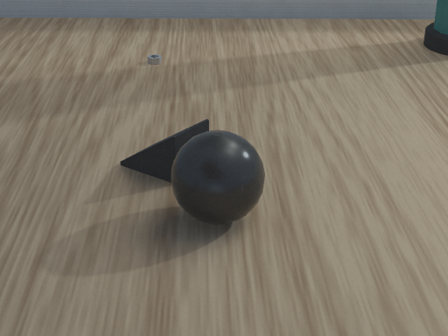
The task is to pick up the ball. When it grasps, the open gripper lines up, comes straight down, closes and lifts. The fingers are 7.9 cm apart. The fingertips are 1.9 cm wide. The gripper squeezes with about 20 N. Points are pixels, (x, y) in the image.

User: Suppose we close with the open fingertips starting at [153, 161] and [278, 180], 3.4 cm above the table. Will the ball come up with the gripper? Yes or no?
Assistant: Yes
